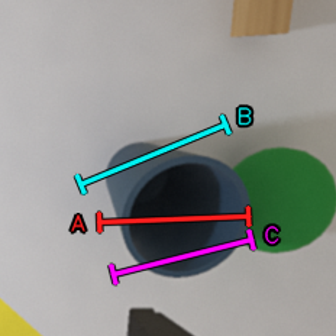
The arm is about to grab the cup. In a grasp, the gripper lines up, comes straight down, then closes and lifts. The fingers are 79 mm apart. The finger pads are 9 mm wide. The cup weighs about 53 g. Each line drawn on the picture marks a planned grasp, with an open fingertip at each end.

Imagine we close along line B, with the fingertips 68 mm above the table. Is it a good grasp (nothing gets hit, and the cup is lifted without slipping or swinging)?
No.
